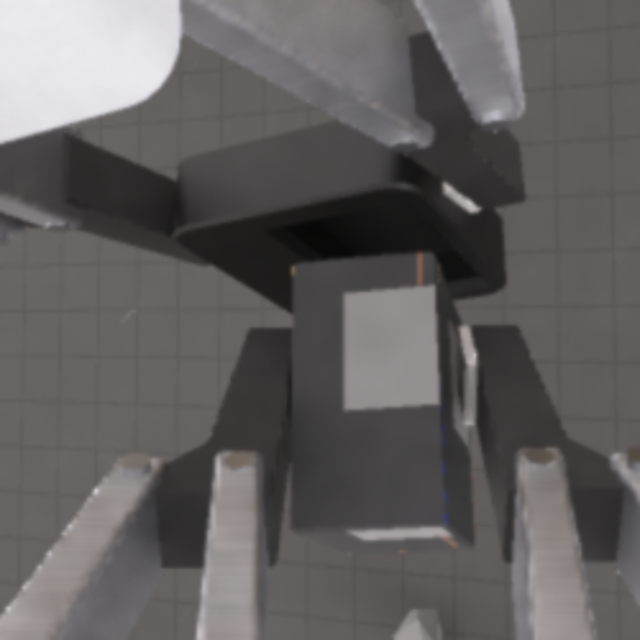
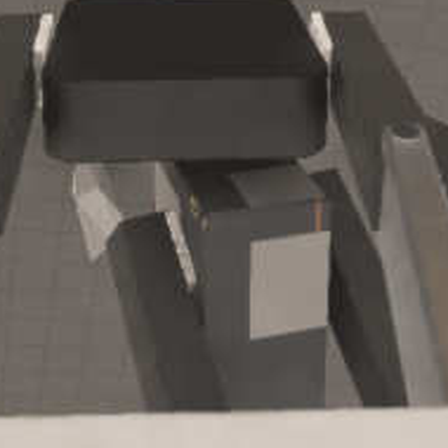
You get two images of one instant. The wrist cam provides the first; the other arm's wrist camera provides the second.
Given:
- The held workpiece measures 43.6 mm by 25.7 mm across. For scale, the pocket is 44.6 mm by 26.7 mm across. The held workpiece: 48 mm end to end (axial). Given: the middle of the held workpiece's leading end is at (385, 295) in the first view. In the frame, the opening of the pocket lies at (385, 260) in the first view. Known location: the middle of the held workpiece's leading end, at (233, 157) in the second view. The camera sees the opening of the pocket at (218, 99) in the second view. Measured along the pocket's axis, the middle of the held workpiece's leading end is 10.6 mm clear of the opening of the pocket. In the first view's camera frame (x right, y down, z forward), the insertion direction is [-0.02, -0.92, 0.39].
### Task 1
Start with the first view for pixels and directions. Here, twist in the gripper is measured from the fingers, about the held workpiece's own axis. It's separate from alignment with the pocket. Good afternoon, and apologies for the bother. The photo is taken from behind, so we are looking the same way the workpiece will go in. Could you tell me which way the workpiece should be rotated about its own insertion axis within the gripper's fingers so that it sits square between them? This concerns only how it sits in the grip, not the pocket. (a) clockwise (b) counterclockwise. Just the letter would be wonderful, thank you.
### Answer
a
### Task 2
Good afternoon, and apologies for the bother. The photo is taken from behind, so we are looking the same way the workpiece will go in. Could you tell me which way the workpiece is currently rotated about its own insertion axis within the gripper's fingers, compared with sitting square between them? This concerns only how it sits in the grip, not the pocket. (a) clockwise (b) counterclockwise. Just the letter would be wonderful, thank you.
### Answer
b
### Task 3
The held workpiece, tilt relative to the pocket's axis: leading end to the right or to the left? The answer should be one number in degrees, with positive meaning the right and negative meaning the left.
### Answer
-1
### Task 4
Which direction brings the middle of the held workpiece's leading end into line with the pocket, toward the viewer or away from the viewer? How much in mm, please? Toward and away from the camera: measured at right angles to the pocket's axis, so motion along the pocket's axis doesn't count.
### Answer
Away, 7 mm
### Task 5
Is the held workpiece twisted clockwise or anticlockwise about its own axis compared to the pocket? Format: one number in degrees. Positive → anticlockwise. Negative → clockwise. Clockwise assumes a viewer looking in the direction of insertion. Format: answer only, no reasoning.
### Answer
-13
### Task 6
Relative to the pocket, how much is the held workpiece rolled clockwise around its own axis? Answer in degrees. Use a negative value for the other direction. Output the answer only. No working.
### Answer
13
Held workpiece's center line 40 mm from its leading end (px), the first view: (390, 499)
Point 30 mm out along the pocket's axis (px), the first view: (387, 399)
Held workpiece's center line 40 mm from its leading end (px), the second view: (232, 323)
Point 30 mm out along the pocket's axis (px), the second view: (218, 225)
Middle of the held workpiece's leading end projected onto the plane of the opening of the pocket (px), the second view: (234, 110)
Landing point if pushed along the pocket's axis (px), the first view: (385, 246)
